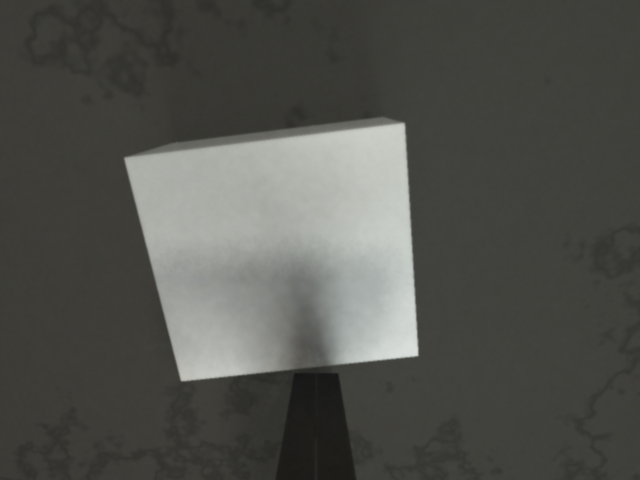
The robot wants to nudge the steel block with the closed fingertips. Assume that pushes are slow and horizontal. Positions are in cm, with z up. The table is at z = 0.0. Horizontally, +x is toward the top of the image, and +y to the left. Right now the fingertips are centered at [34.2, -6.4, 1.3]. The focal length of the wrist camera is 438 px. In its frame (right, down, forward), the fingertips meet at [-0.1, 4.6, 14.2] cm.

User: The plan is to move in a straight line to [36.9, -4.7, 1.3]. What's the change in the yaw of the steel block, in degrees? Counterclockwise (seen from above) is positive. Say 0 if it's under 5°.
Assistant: -15

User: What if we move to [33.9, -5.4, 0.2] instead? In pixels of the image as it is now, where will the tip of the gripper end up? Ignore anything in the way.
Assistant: [287, 369]
